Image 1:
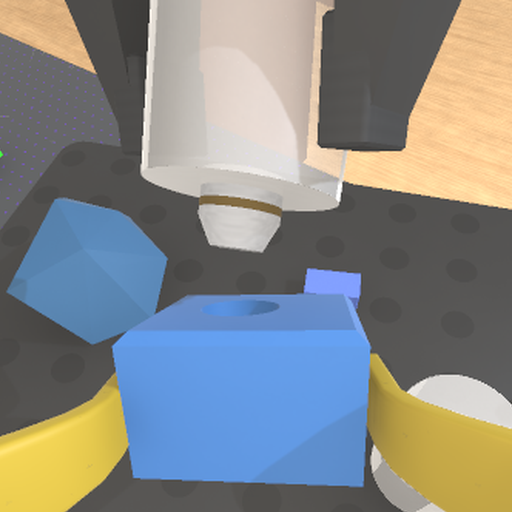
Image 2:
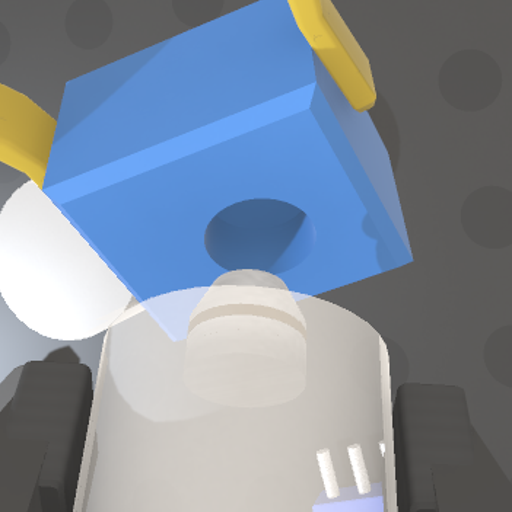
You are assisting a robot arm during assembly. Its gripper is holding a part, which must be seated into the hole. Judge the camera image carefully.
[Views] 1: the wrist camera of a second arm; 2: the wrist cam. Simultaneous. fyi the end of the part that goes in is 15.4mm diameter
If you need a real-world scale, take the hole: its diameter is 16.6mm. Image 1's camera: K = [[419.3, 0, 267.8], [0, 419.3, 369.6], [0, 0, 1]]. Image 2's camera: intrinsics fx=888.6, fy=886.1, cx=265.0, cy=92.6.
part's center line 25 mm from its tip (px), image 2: (238, 478)
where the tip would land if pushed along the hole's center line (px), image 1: (239, 310)
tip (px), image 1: (236, 248)
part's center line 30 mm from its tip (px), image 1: (255, 71)
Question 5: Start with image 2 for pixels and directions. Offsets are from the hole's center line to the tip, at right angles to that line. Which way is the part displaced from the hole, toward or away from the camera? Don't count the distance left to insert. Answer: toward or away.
toward
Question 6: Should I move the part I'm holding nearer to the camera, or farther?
I should move it farther.
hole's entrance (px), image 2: (260, 238)
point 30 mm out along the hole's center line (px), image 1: (231, 146)
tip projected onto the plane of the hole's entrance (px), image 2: (247, 225)
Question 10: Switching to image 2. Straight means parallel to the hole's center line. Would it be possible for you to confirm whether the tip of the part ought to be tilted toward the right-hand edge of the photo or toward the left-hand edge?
It ought to be tilted toward the left-hand edge.
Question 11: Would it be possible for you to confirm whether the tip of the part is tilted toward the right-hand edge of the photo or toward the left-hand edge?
It is tilted toward the right-hand edge.
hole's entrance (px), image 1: (240, 307)
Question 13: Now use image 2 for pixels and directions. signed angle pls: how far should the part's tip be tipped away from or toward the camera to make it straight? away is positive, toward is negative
+10°
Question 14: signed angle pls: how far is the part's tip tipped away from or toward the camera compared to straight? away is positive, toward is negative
-10°
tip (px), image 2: (250, 289)
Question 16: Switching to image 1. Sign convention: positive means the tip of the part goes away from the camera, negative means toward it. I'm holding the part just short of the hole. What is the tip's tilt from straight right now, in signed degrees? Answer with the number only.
-5
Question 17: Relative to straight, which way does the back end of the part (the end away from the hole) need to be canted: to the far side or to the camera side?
Camera side
